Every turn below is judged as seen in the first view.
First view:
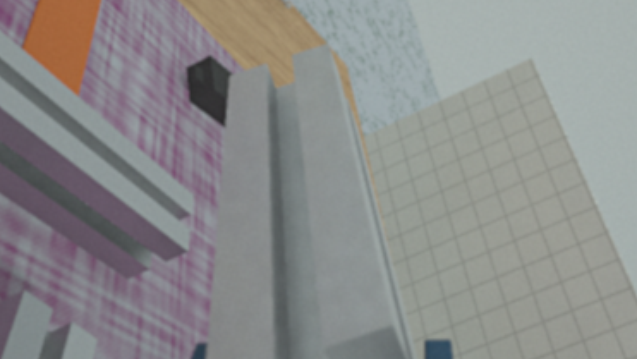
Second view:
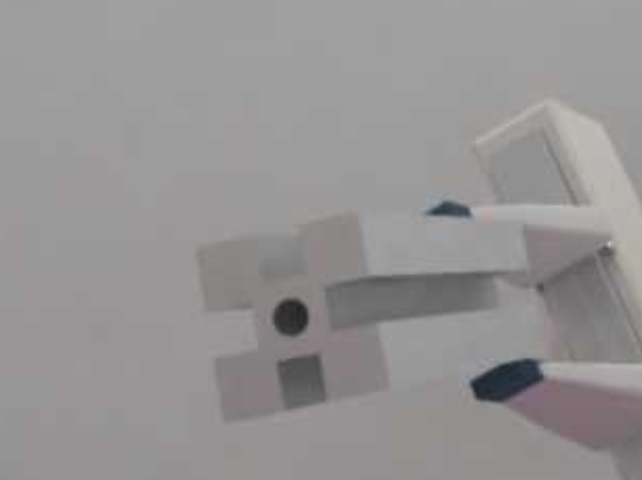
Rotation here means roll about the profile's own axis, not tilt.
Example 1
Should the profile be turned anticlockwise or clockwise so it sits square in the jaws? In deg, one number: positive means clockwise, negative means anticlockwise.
+15
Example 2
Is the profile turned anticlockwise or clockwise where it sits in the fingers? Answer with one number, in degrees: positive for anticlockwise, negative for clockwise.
+15
